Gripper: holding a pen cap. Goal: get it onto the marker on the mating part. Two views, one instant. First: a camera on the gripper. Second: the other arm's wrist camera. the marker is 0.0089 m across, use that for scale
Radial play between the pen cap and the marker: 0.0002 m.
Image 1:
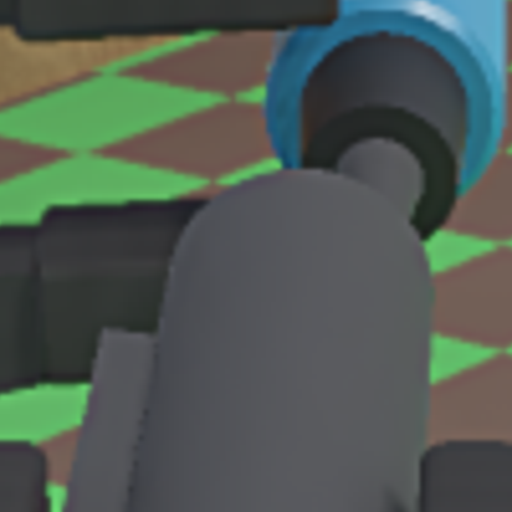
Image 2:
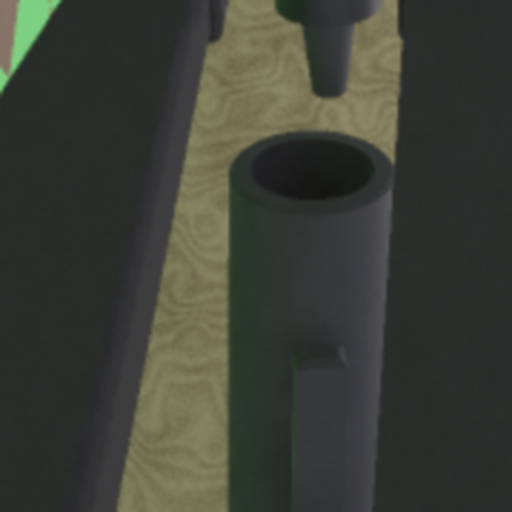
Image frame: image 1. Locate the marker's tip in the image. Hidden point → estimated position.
(374, 230)

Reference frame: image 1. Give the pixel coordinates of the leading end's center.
(301, 290)

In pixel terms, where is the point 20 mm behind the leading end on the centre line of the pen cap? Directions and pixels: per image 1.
(279, 469)

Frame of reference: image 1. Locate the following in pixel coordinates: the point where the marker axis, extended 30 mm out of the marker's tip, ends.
(353, 476)

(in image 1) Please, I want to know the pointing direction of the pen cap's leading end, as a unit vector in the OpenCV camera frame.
[0.01, -0.36, 0.93]

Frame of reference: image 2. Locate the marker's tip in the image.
(329, 90)

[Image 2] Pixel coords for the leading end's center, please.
(312, 168)

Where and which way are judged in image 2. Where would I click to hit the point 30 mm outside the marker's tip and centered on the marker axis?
(335, 430)

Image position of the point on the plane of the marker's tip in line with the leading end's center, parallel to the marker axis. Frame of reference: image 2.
(311, 111)

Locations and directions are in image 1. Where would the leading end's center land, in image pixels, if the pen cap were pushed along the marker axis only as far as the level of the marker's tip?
(305, 255)

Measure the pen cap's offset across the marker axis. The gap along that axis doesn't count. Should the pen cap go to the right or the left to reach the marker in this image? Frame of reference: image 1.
The right

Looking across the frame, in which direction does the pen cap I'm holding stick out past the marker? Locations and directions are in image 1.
To the left.

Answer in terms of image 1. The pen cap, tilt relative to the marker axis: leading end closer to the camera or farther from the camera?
Closer

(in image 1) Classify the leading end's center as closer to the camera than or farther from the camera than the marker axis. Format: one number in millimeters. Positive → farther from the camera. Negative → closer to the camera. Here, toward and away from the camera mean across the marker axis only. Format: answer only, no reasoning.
1.6

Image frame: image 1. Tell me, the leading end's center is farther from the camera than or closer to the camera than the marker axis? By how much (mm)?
Farther, 1.6 mm

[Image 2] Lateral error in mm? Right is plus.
-1.4 mm
